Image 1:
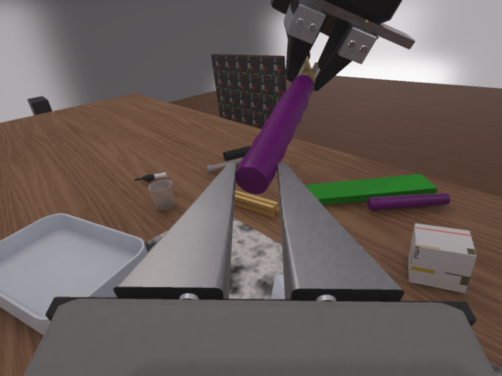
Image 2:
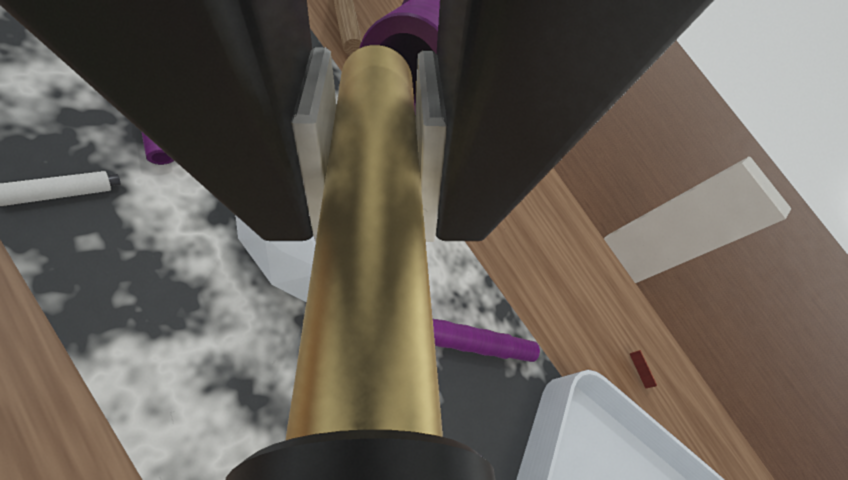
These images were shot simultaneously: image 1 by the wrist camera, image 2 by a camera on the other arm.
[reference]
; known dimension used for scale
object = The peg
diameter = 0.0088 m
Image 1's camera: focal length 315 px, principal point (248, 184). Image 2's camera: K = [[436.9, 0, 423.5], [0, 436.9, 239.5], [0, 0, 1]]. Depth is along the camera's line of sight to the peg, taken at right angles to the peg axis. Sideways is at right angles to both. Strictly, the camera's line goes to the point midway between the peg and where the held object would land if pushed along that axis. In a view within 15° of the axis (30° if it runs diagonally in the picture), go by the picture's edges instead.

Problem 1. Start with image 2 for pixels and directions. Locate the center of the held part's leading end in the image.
(405, 69)
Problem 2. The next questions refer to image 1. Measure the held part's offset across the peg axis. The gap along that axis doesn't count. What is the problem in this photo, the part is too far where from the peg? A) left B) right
A
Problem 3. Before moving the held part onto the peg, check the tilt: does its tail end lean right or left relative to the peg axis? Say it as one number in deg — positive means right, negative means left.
-19
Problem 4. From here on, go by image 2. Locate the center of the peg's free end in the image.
(376, 80)
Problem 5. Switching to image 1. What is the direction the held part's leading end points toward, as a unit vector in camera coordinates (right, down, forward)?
[0.35, -0.64, 0.68]
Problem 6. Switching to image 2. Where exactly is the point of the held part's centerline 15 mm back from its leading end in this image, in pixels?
(430, 43)
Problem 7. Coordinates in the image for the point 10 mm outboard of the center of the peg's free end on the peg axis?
(377, 47)
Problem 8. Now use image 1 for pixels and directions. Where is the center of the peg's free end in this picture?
(308, 80)
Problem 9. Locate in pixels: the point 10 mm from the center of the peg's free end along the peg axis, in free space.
(310, 87)
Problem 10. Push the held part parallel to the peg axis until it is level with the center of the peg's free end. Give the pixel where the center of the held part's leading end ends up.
(302, 81)
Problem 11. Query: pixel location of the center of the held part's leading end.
(303, 85)
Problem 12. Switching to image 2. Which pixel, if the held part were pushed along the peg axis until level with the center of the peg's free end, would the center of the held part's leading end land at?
(407, 93)
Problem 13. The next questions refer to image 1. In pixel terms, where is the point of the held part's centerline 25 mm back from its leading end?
(293, 103)
